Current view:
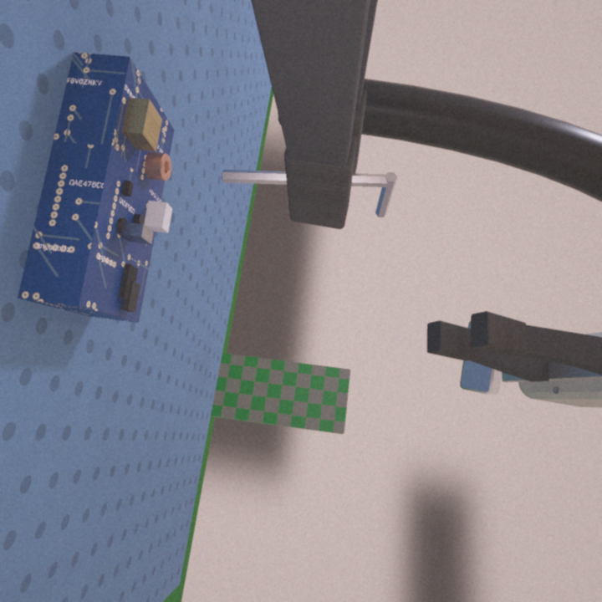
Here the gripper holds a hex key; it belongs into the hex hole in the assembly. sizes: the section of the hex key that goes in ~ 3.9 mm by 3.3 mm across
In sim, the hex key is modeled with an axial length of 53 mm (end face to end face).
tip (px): (222, 176)
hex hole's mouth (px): (166, 167)
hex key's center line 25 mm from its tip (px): (304, 178)
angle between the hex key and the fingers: 91°
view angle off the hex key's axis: 78°
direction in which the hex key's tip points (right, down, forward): [-1.00, -0.04, 0.03]
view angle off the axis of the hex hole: 69°
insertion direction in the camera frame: [-0.99, -0.12, 0.07]
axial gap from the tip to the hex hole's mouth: 21.5 mm
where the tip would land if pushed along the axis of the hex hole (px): (154, 169)
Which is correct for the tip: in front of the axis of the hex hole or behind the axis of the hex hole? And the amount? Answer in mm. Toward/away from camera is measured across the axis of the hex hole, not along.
10.1 mm in front
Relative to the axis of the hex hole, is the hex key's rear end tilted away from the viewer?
yes
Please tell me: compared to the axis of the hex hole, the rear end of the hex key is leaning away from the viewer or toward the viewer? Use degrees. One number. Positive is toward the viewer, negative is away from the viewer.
-3
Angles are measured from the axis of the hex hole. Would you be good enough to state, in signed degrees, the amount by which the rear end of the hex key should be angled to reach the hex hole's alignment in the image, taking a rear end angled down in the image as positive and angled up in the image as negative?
+4°
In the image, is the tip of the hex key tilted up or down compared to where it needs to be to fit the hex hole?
down
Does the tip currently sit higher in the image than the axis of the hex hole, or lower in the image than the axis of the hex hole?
lower
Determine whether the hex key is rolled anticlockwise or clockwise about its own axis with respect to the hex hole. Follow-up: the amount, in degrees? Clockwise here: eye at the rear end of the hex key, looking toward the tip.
Unclear from this view: somewhere between 34° clockwise and 2° anticlockwise. A closer look or another angle would help.
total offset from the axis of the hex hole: 10.1 mm
